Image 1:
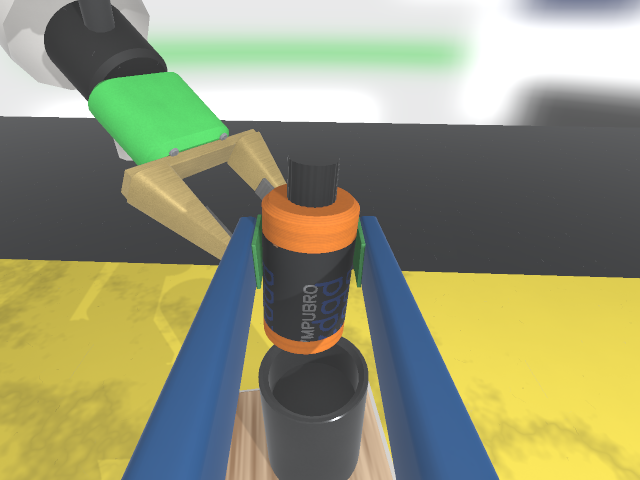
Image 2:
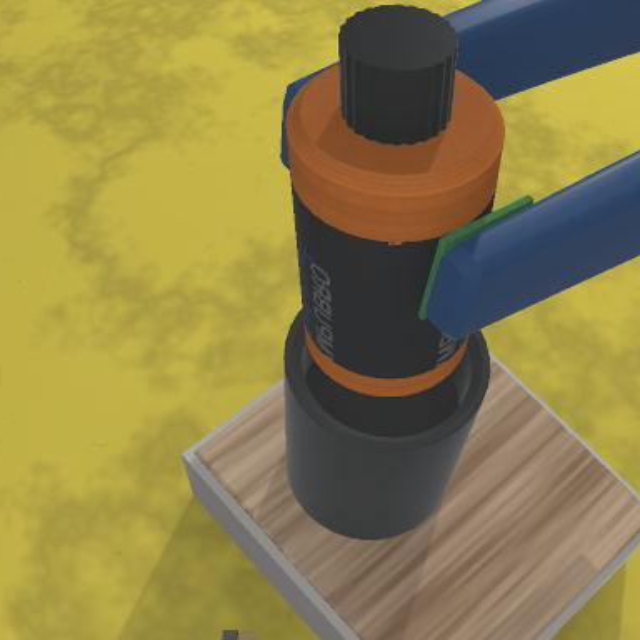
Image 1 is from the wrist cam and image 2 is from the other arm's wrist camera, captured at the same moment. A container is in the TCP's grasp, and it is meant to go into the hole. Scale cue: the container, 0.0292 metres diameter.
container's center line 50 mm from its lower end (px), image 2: [395, 120]
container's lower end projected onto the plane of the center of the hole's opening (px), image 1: [304, 358]

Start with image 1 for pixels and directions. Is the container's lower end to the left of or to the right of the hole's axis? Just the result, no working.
left

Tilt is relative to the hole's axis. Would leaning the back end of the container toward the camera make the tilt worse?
No
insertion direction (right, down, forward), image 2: [0.00, 0.42, 0.91]
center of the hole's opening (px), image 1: [313, 370]
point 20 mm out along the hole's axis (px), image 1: [313, 333]
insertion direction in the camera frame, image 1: [-0.01, 0.85, 0.53]
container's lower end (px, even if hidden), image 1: [303, 327]
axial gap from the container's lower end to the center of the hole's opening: 17.6 mm
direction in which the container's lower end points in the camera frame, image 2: [0.06, 0.45, 0.89]
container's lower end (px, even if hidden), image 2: [386, 332]
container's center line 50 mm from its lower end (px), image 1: [311, 203]
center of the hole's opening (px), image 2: [388, 355]

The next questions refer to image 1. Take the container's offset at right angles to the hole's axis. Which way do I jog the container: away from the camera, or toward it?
toward

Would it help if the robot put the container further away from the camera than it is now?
No

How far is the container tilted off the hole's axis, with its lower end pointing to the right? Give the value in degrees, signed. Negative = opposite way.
-4

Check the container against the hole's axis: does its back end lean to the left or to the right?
right
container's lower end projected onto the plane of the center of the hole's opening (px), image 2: [377, 381]

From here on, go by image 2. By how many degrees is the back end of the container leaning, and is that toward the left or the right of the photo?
4°, toward the left.

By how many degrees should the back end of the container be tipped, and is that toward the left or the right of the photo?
4°, toward the right.
